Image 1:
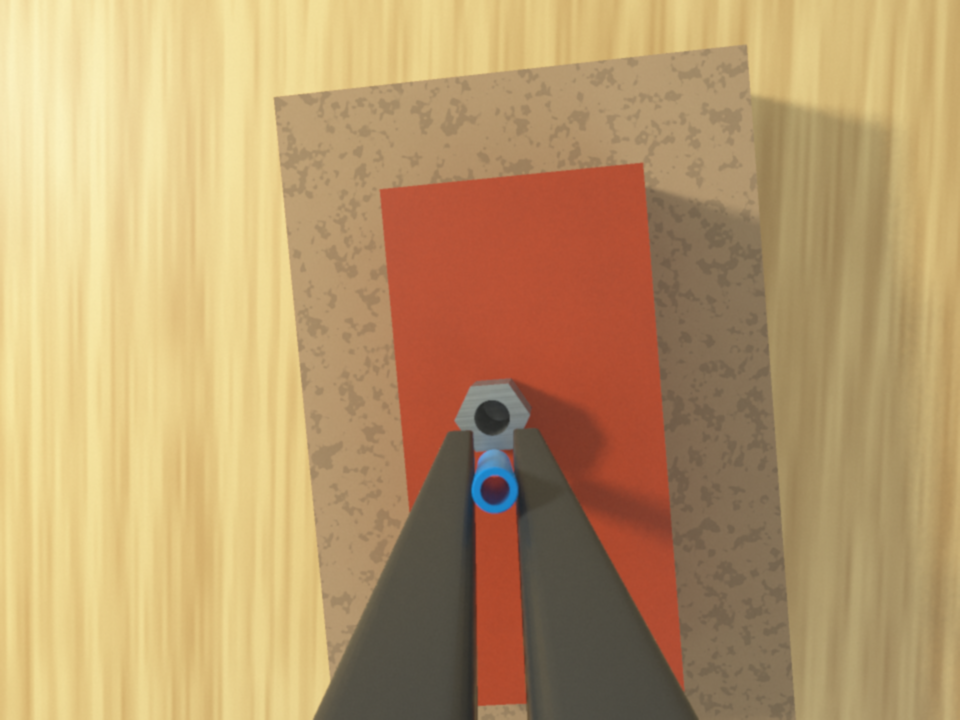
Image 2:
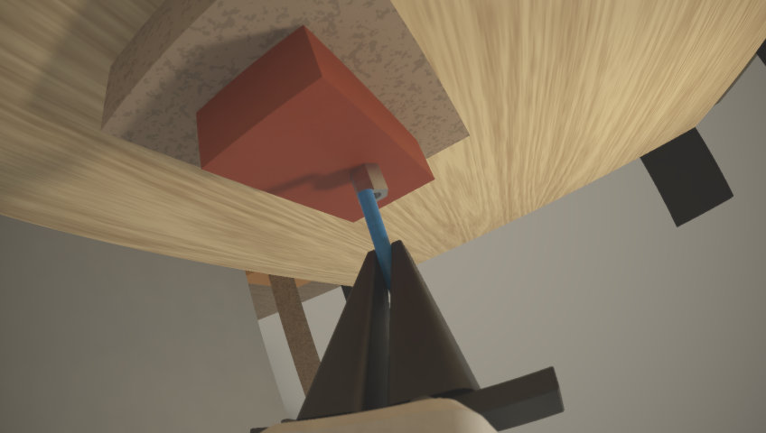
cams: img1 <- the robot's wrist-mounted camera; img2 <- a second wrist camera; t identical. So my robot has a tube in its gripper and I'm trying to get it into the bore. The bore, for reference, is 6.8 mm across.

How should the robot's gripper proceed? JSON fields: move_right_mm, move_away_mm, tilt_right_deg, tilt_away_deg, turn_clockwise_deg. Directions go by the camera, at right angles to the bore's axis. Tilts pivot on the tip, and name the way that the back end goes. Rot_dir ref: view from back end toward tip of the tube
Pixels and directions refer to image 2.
{"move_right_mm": 2.7, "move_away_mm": 8.6, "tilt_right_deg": 2, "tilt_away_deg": -7, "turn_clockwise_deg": 0}
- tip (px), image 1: (494, 466)
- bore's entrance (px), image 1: (492, 417)
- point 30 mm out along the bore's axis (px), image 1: (478, 441)
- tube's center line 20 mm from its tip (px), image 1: (494, 475)
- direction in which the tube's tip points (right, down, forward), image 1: [0.01, 0.05, 1.00]
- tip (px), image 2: (364, 192)
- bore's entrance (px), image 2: (373, 196)
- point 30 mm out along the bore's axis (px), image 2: (399, 263)
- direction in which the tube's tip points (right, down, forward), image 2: [-0.31, -0.92, 0.23]
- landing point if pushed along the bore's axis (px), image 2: (364, 191)
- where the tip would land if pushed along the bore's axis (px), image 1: (494, 465)
